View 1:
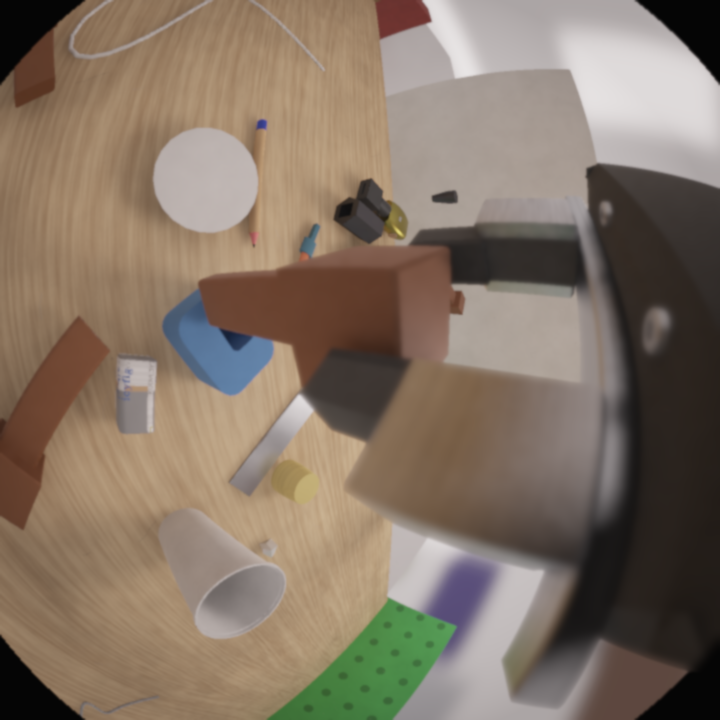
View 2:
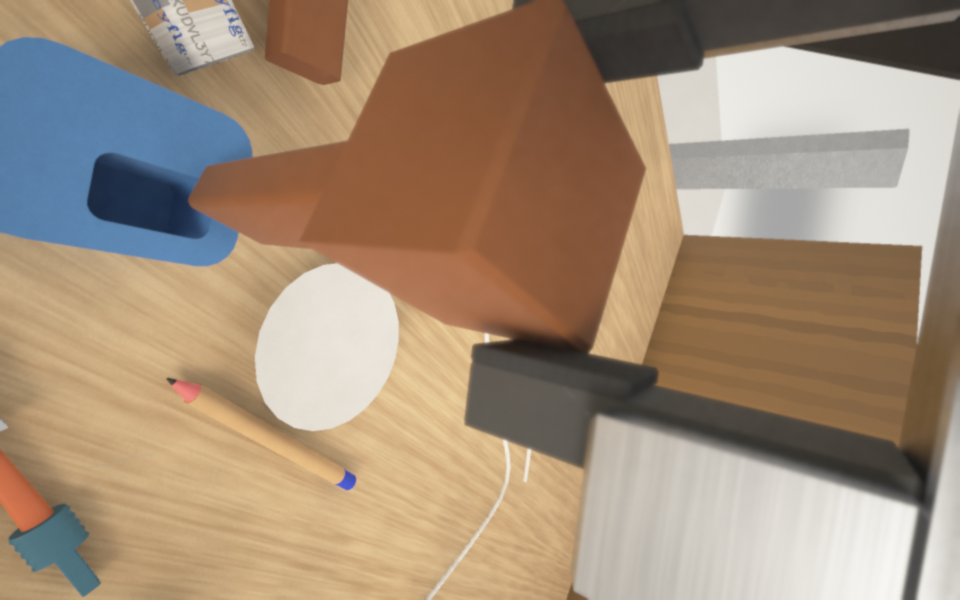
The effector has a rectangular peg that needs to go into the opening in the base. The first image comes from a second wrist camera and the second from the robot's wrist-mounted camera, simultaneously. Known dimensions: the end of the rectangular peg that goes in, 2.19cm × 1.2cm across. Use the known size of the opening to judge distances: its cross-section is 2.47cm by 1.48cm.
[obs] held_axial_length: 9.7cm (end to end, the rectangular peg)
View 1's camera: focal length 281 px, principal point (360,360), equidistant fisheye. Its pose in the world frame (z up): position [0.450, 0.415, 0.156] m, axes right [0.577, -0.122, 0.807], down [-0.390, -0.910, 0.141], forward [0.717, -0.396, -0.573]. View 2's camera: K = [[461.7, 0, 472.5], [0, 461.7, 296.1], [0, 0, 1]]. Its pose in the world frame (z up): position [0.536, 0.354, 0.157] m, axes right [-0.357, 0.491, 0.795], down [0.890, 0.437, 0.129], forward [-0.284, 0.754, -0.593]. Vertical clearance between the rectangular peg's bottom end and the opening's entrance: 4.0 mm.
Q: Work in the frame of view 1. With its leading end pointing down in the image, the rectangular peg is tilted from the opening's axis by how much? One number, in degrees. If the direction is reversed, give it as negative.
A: -3
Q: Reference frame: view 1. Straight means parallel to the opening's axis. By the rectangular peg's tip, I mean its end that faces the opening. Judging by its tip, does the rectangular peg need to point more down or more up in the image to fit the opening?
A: down
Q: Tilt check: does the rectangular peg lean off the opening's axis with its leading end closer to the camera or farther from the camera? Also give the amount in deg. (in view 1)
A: 2° closer
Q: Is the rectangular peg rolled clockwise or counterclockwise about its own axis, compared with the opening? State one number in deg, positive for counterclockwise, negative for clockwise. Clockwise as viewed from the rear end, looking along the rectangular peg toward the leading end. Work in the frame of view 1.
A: -16
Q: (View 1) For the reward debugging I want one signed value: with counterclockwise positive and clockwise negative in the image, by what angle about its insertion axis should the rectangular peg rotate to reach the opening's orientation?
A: 16°
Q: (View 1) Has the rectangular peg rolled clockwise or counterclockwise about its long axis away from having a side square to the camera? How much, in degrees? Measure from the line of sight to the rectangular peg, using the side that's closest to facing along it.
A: 23° counterclockwise
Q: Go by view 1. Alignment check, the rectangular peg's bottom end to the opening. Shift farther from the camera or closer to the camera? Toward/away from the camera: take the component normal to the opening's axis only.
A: farther
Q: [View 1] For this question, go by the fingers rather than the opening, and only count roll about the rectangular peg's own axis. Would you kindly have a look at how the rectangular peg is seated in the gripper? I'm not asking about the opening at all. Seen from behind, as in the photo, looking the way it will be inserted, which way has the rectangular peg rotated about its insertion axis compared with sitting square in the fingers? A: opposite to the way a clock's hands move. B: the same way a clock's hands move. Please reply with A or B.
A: B
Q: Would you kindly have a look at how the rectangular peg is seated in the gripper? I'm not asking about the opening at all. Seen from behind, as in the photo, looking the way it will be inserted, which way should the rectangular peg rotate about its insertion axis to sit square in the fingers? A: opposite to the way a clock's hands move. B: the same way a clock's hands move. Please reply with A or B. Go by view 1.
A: A
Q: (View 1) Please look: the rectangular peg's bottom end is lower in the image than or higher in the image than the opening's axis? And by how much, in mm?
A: 11 mm higher
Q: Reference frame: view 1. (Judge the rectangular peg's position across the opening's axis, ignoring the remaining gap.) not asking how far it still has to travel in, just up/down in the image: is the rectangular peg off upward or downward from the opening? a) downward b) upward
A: b
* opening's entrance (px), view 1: (233,325)
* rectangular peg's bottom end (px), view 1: (214,299)
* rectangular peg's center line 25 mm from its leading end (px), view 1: (243,302)
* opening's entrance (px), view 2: (157,198)
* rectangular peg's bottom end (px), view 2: (239,206)
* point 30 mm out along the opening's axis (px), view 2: (217,199)
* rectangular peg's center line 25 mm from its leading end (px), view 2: (288,205)
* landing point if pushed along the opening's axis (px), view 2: (232,206)
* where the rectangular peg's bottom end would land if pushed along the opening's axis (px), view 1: (211,300)
